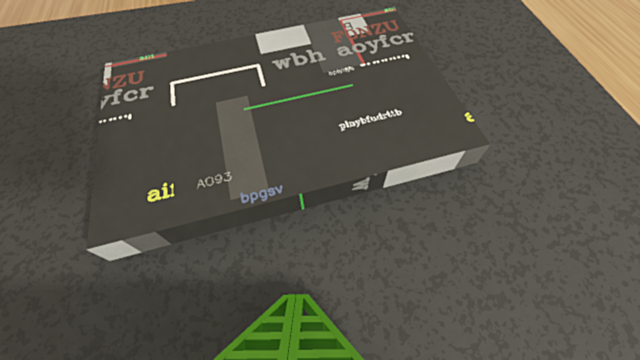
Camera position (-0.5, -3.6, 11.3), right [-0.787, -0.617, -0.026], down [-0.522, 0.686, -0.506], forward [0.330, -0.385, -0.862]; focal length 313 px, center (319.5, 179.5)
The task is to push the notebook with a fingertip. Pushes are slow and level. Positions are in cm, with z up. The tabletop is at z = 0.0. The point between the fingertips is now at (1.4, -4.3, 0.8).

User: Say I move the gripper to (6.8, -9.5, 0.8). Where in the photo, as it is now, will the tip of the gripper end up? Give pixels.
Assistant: (278, 122)

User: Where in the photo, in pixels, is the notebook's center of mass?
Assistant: (278, 109)

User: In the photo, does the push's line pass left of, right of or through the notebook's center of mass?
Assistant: Through it

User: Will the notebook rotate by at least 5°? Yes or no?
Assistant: No
